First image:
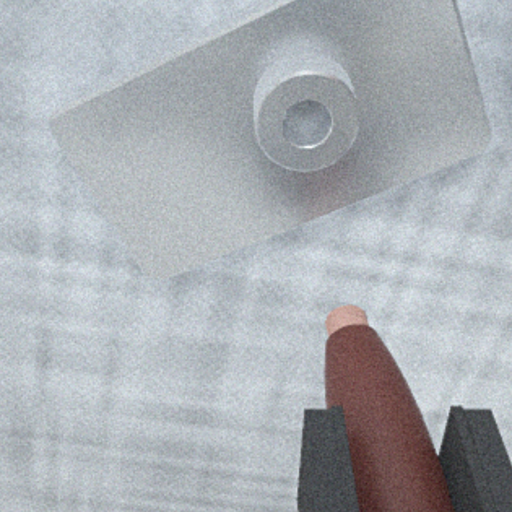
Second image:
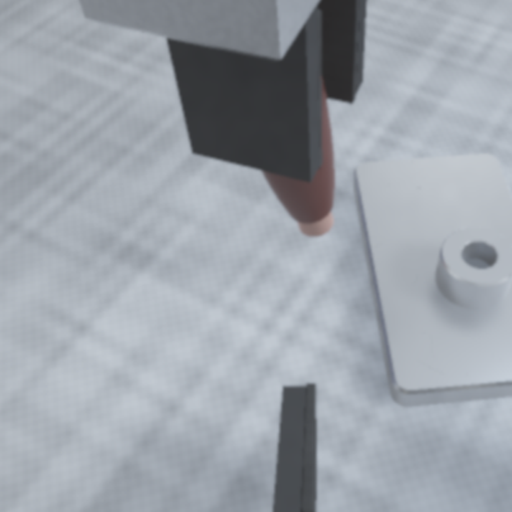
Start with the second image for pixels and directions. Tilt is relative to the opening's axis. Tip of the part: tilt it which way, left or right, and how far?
9° to the left
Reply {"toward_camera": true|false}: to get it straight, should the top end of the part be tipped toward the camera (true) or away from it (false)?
{"toward_camera": false}
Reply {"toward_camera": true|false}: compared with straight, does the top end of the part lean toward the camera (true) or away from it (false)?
{"toward_camera": true}
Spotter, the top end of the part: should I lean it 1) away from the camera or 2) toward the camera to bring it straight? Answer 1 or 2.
1
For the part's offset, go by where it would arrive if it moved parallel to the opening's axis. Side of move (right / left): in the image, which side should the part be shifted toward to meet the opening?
Right
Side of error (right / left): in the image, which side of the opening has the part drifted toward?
Left
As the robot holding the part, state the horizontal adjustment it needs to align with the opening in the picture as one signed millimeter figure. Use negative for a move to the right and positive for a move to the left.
-31 mm
